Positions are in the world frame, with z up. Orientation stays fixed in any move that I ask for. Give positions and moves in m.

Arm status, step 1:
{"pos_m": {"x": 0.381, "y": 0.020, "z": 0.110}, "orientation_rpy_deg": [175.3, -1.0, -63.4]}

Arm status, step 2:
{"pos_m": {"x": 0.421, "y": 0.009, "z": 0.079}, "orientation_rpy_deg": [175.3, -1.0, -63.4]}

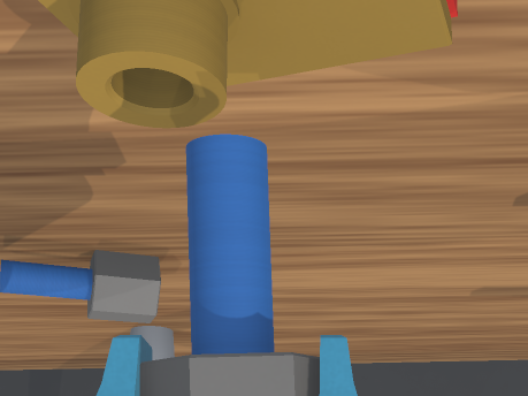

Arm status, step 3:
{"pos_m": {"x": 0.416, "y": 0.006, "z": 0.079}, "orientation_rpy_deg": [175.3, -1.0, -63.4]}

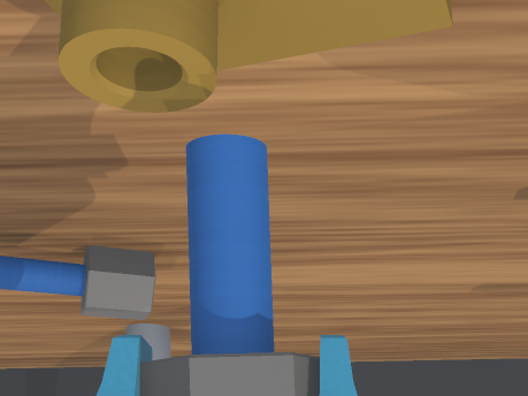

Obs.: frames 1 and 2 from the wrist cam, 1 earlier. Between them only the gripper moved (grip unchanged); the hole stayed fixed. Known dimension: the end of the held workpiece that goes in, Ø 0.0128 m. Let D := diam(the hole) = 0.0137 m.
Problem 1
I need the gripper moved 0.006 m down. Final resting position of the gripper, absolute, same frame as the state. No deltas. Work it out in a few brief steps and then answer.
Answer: Now at {"x": 0.416, "y": 0.006, "z": 0.079}
Move by {"x": 0.000, "y": 0.000, "z": -0.006}
x: 0.416 + 0.000 = 0.416
y: 0.006 + 0.000 = 0.006
z: 0.079 - 0.006 = 0.073
Final answer: {"x": 0.416, "y": 0.006, "z": 0.073}
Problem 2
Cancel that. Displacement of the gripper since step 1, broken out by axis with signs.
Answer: {"x": 0.035, "y": -0.014, "z": -0.031}
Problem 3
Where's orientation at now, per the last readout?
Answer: [175.3, -1.0, -63.4]
